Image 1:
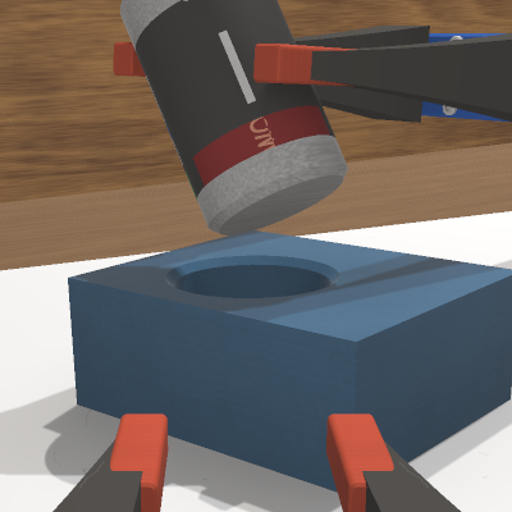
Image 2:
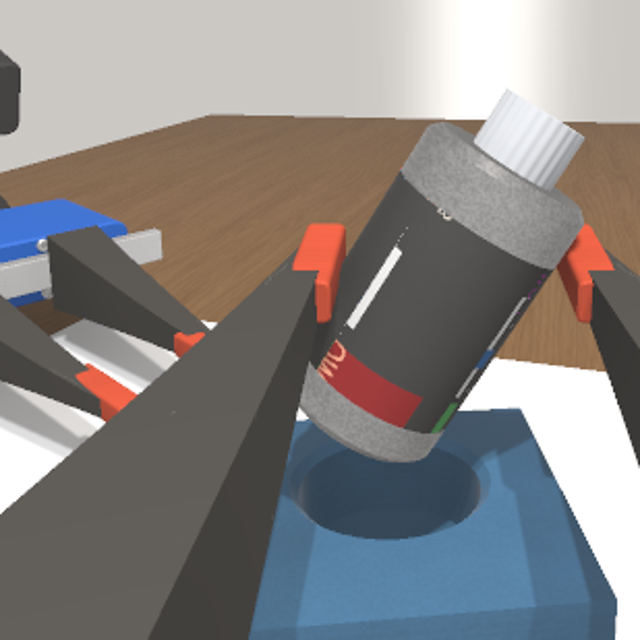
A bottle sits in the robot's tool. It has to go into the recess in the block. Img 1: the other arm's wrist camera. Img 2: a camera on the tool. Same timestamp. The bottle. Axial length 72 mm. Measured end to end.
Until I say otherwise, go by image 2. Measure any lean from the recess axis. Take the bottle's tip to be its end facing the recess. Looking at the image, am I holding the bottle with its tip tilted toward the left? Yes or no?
Yes

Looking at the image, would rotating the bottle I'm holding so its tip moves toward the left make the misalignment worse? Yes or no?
Yes

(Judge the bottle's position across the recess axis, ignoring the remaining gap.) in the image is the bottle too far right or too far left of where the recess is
too far left

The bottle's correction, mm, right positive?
7.6 mm

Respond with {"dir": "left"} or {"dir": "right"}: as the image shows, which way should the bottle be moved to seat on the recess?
{"dir": "right"}

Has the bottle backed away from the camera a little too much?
No

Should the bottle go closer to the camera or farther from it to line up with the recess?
Farther
